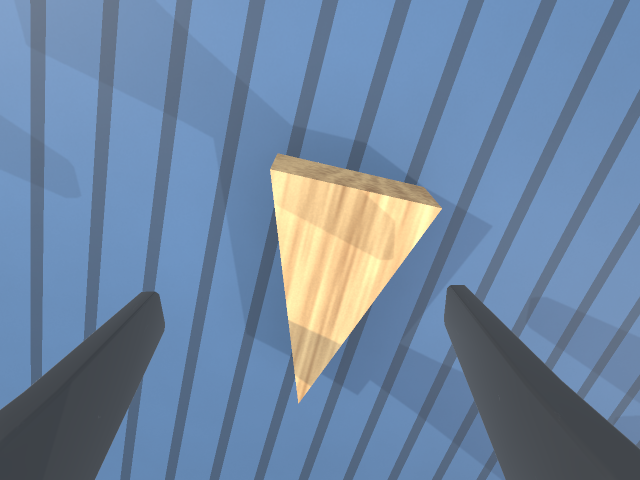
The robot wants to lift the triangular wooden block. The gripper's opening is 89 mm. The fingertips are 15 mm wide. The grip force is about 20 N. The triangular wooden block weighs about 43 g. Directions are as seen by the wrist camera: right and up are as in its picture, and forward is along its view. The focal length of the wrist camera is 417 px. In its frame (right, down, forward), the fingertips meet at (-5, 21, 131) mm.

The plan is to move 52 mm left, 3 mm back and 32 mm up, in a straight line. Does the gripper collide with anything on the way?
No.

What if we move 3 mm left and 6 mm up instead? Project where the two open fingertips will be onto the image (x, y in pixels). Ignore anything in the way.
(153, 291) and (436, 285)

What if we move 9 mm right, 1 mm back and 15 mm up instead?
(189, 261) and (474, 255)

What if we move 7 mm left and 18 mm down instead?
(140, 365) and (424, 359)
